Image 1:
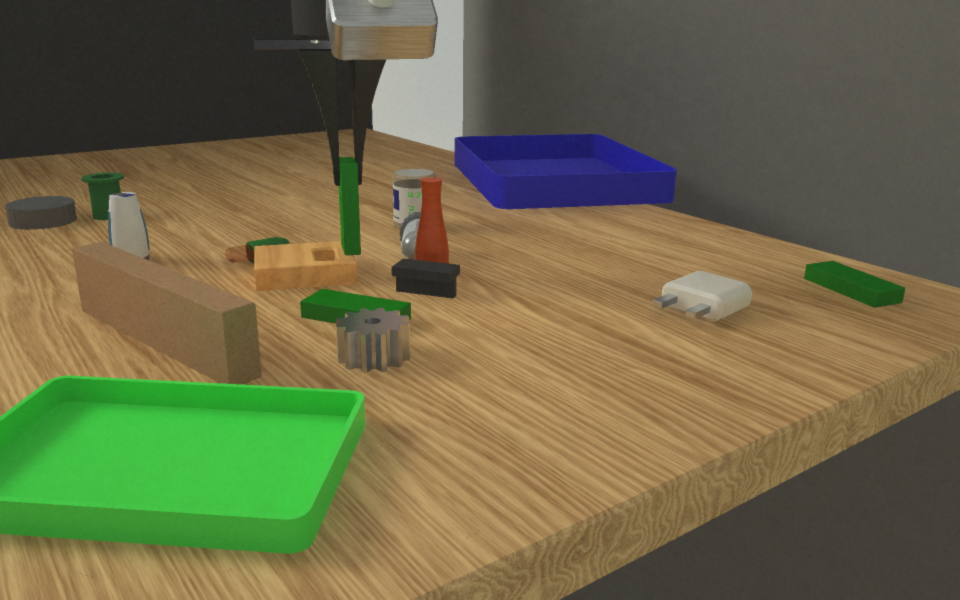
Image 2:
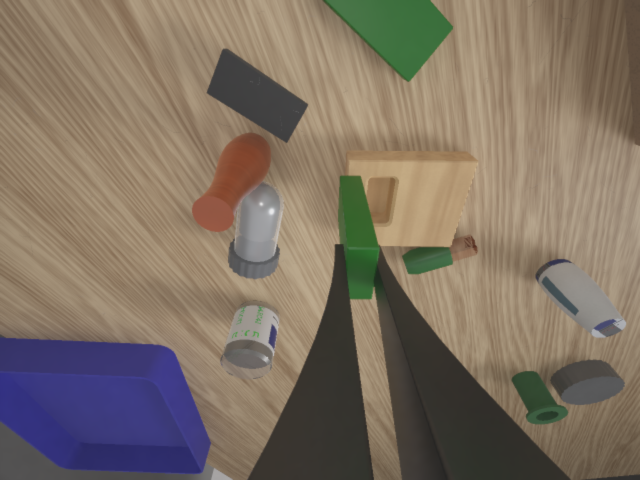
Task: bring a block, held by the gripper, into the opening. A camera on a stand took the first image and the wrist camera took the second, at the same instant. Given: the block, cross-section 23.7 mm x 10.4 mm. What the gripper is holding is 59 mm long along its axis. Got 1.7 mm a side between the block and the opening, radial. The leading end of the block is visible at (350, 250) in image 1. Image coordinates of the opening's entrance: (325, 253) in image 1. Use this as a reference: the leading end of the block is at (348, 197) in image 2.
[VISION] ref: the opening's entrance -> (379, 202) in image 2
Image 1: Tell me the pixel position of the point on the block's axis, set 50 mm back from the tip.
(347, 174)
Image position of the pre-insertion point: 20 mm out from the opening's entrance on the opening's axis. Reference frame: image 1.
(323, 224)
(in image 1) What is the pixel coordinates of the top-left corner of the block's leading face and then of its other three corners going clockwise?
(342, 245), (356, 244), (360, 254), (345, 255)
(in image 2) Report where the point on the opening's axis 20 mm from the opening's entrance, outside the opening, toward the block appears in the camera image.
(386, 223)
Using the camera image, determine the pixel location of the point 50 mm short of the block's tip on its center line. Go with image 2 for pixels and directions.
(358, 259)
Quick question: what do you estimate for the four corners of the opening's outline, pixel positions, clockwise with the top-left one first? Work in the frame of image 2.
(368, 178), (396, 178), (389, 224), (363, 224)
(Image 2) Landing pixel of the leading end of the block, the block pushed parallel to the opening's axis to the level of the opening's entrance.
(348, 194)
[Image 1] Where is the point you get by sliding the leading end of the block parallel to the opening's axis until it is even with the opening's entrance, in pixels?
(351, 254)
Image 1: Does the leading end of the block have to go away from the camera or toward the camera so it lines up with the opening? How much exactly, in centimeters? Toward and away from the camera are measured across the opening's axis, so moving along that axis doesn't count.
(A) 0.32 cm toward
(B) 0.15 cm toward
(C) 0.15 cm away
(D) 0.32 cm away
D
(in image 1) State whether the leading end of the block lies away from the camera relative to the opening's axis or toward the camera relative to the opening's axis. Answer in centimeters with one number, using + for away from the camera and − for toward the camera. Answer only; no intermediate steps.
-0.32
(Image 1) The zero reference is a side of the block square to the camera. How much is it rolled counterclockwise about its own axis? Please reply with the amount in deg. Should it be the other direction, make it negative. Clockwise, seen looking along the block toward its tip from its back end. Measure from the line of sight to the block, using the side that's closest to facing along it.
6
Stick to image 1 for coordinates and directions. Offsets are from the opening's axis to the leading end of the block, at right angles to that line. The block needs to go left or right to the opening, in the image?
Left
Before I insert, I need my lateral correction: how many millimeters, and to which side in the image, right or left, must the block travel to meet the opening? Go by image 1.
16.8 mm, left
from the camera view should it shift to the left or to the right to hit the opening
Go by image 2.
to the right
